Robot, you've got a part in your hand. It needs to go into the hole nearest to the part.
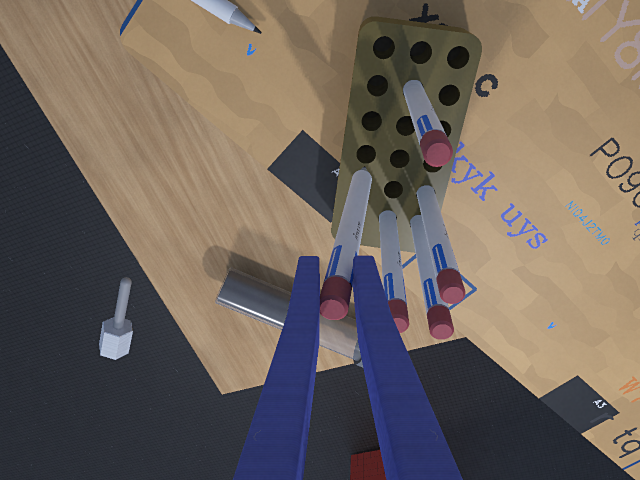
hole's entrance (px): (366, 154)
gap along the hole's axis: 10 mm
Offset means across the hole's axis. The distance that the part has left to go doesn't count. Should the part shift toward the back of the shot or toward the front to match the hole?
Toward the front
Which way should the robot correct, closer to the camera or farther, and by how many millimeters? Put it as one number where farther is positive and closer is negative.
-3 mm
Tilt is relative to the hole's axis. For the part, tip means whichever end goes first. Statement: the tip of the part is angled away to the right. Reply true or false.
true
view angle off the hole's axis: 19 degrees
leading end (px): (364, 167)
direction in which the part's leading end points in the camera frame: [0.16, -0.48, 0.86]
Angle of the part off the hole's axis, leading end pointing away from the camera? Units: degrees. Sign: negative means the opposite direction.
0
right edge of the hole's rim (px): (376, 154)
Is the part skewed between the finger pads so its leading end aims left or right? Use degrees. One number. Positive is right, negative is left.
9
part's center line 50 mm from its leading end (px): (354, 210)
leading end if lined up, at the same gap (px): (366, 160)
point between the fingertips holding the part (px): (336, 272)
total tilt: 5 degrees
